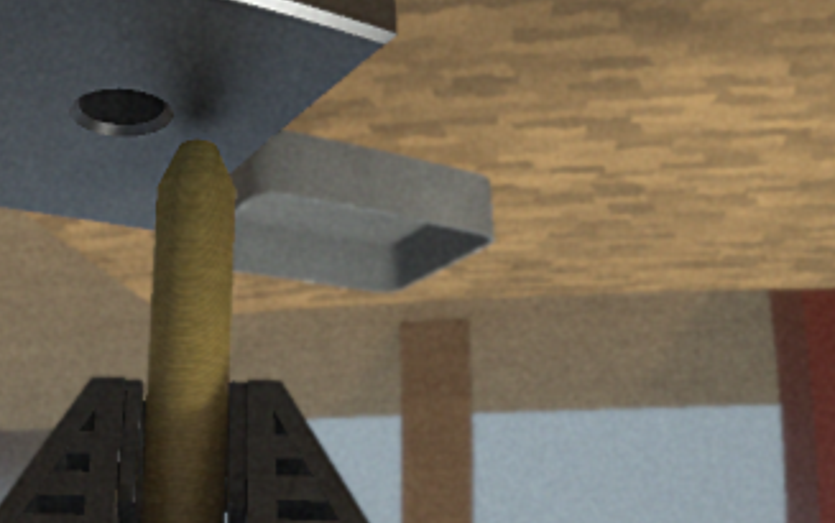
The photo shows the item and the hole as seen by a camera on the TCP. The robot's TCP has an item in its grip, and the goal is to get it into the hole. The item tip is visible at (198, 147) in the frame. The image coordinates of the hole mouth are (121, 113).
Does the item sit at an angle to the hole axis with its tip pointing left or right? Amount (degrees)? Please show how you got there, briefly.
Tip at (198, 147)
50 mm back along its center line: (183, 495)
If it were straight, that would be at (189, 495)
The difference has a component of 5.9 px left
At about 7.57 px/mm, that's 5.9 / 7.57 = 0.8 mm
Its tail end leans asin(0.8 / 50) = 1° that way, so its tip points right
Answer: Right, 1 degree
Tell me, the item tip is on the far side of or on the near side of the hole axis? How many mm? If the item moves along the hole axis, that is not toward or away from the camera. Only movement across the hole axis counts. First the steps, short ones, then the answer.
Tip at (198, 147), hole at (121, 113)
Gap along the axis ≈ 2.1 mm
Pushed straight in, it lands at (198, 135)
Its miss has a component of 18.9 px to the far side
Scale that way ≈ 3.16 px/mm
Offset = 18.9 / 3.16 = 6.0 mm
Answer: Far side, 6.0 mm
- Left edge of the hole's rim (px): (78, 112)
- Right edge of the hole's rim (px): (164, 115)
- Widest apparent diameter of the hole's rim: 86 px
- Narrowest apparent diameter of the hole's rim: 39 px
